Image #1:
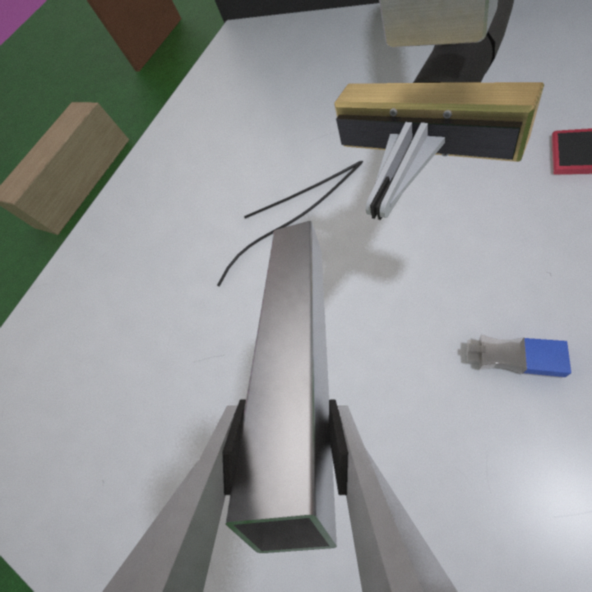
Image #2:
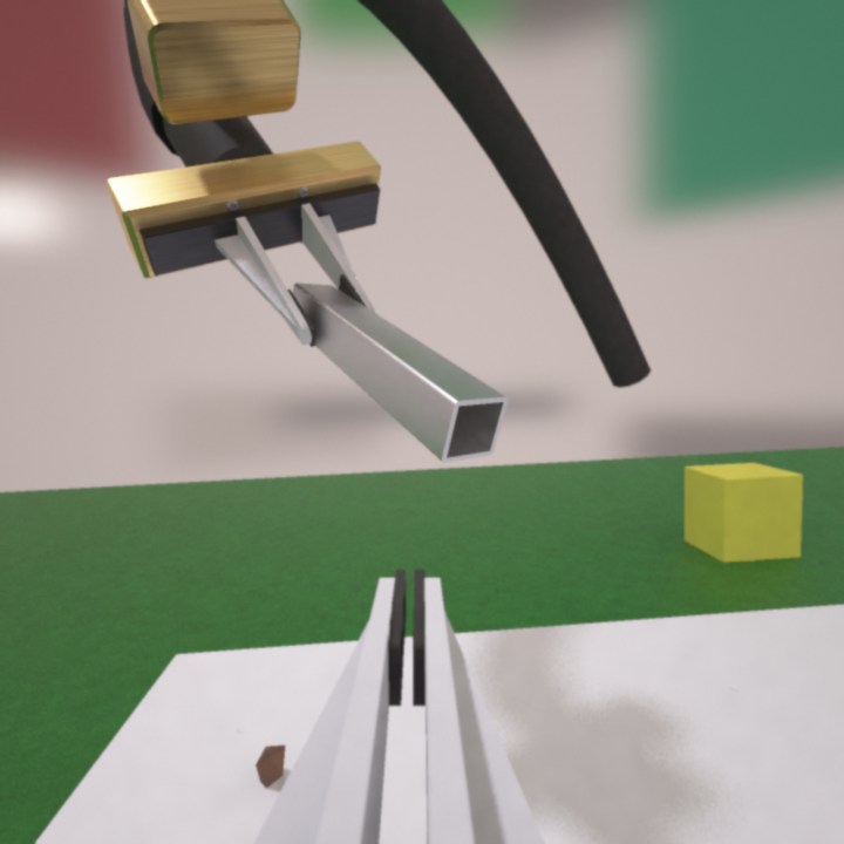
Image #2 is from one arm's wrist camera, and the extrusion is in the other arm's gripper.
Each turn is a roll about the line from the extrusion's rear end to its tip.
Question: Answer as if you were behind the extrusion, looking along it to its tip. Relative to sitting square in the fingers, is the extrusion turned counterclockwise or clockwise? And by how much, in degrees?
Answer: counterclockwise, 18°
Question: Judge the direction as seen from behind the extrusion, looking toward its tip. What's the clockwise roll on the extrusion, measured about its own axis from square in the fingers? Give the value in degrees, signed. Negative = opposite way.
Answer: -18
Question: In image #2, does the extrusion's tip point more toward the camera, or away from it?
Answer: toward
